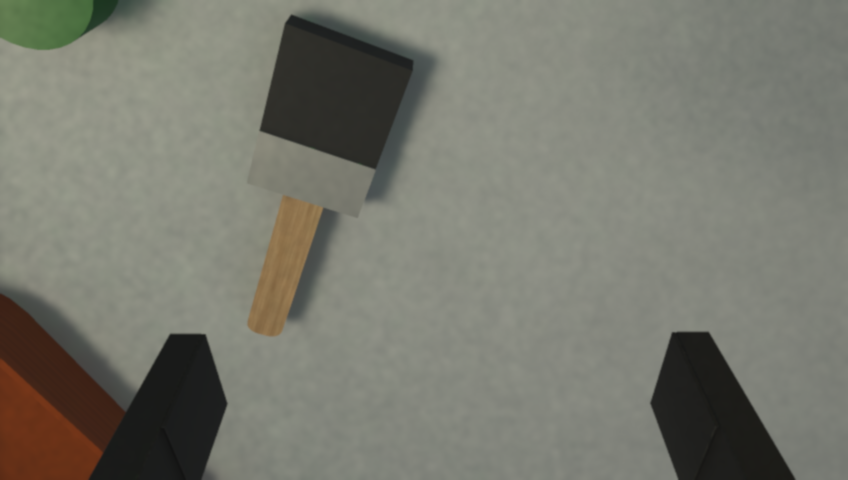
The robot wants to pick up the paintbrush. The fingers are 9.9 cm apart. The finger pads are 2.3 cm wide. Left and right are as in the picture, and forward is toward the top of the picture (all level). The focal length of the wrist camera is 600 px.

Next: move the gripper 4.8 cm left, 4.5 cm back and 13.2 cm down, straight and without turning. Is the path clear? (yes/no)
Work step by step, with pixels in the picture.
Path of the gripper's tip: (437, 369) to (326, 215)
Height above the table: 14.2 cm to 1.0 cm
Nothing is in the way.
Answer: yes
